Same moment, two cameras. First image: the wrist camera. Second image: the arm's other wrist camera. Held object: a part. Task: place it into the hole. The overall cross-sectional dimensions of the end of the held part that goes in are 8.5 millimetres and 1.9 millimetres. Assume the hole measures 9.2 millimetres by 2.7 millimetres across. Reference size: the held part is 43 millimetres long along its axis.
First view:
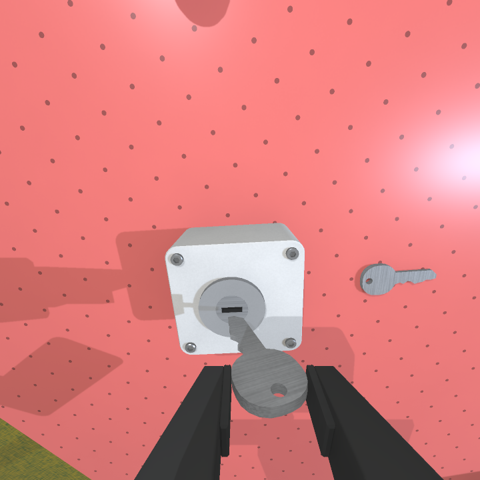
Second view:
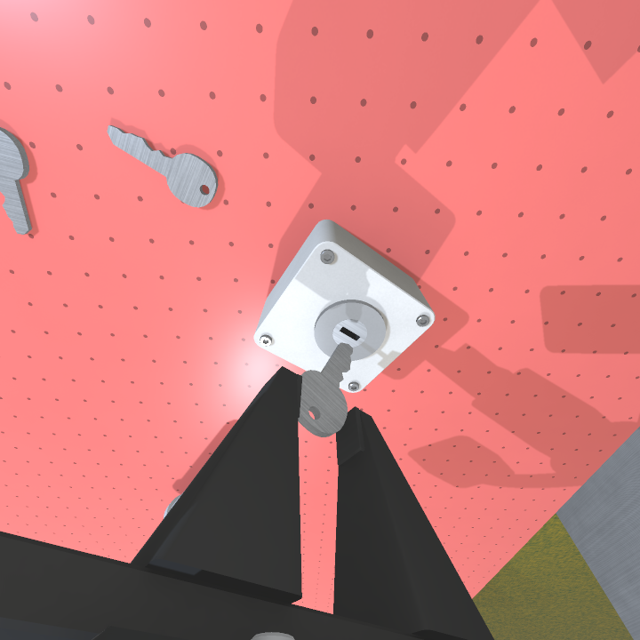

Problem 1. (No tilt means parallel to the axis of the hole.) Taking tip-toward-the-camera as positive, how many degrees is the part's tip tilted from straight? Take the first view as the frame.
-10 degrees
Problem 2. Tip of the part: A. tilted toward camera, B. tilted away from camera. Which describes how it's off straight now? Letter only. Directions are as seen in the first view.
B
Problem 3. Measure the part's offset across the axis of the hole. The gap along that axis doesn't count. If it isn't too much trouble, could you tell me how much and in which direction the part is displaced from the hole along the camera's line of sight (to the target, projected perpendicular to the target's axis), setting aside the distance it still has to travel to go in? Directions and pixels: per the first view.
1.3 mm toward the camera
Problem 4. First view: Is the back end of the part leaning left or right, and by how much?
Right, 19°
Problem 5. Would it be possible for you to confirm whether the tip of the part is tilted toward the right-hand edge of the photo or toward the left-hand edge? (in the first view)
It is tilted toward the left-hand edge.
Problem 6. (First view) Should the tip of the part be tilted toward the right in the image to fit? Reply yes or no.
yes
